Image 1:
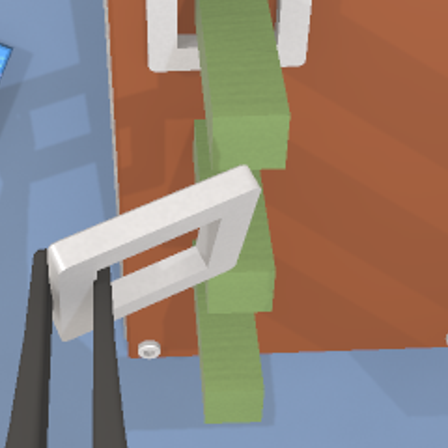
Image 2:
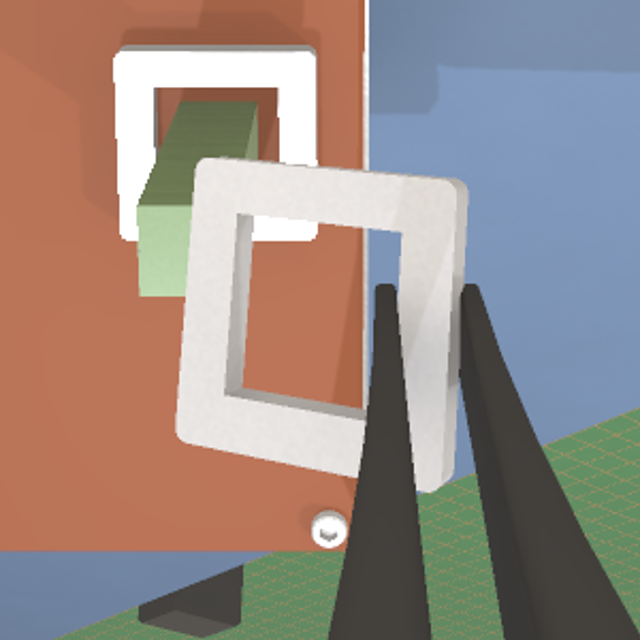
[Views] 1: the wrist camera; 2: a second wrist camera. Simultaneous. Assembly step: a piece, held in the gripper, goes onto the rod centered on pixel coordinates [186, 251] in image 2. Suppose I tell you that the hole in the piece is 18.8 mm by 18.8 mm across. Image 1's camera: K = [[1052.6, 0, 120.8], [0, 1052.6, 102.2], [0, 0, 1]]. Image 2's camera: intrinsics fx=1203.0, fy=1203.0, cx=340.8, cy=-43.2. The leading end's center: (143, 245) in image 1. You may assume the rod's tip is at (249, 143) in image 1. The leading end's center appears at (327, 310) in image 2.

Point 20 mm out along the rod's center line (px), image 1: (264, 241)
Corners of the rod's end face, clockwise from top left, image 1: (213, 117), (290, 114), (285, 168), (211, 171)
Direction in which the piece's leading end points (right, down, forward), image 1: [-0.42, -0.79, 0.45]
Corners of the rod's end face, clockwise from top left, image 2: (136, 205), (234, 205), (236, 296), (139, 296)
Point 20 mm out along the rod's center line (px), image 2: (162, 334)
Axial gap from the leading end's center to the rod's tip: 18.4 mm
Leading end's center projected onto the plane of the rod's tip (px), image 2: (328, 236)
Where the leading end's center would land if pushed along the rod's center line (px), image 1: (140, 156)
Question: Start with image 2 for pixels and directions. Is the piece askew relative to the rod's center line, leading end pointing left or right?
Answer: Right
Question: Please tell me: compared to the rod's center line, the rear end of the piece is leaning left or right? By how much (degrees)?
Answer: Left, 26°
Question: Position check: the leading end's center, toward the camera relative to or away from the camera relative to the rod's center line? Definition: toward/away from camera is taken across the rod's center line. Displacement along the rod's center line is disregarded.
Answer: Toward
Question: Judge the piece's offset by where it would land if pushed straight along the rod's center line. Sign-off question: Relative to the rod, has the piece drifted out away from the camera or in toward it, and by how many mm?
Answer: In toward the camera, 4.6 mm
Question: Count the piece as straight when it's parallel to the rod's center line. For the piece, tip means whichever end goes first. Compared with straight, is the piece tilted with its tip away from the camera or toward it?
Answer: It's tilted with its tip away from the camera.
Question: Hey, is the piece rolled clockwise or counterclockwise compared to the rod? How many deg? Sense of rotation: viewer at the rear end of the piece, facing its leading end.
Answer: 0°
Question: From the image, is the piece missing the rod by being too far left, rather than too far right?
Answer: No
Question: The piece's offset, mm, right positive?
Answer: 16.7 mm
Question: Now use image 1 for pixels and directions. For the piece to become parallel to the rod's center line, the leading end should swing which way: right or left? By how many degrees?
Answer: Right, 22°
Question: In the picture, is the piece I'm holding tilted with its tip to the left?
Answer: Yes
